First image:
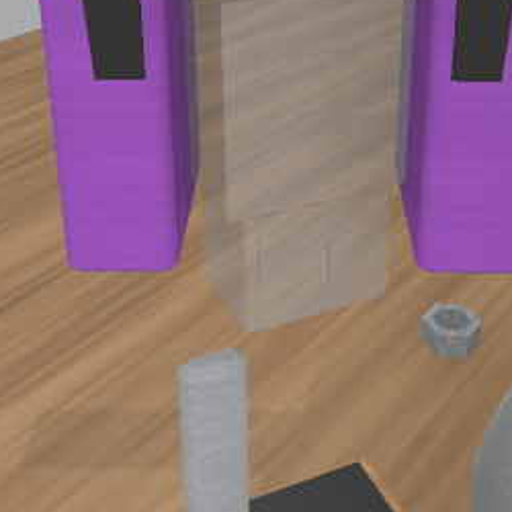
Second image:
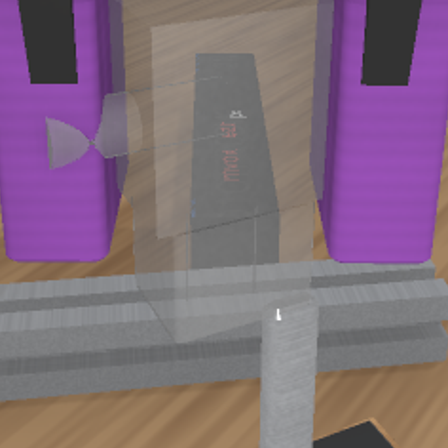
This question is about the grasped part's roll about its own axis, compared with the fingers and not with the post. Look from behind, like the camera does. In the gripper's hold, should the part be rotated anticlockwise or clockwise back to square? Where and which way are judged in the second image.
It should be rotated clockwise by 25.7 degrees.

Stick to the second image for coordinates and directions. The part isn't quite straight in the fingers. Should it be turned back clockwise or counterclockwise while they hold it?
It should be turned back clockwise, 25.7 degrees.

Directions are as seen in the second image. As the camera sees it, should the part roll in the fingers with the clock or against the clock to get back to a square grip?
with the clock

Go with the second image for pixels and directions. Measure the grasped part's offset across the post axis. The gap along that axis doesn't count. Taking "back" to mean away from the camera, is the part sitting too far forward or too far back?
too far forward

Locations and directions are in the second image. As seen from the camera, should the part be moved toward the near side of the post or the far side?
far

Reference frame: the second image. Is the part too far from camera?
No

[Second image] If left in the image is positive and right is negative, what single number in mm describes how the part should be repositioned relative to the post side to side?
-8.2 mm

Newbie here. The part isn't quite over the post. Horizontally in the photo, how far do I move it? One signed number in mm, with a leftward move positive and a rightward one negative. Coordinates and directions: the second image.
-8.2 mm

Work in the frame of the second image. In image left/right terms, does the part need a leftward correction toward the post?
No
